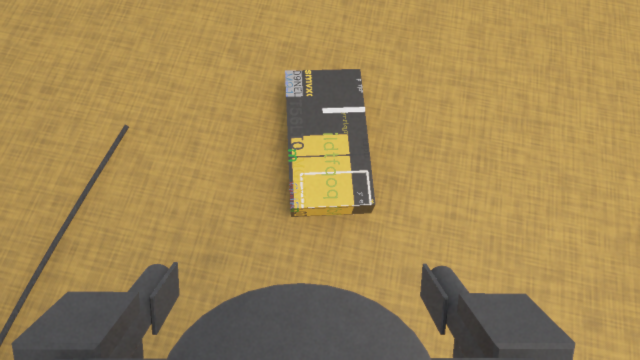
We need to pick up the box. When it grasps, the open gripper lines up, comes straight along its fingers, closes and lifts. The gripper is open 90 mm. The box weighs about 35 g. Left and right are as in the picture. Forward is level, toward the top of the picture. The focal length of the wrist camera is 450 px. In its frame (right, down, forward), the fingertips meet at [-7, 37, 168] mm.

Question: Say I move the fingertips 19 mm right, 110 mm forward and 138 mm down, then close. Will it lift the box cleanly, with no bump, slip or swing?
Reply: Yes

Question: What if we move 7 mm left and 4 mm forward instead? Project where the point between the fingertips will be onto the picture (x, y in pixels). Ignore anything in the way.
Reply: [281, 266]

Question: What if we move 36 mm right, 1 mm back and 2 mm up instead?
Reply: [398, 282]

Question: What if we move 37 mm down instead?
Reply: [301, 292]

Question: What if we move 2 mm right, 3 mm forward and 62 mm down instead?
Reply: [304, 293]

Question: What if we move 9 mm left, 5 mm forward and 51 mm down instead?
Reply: [281, 285]

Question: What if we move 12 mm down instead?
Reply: [301, 283]

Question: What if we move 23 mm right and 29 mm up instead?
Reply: [375, 264]

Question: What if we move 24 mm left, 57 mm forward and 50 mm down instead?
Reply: [256, 184]
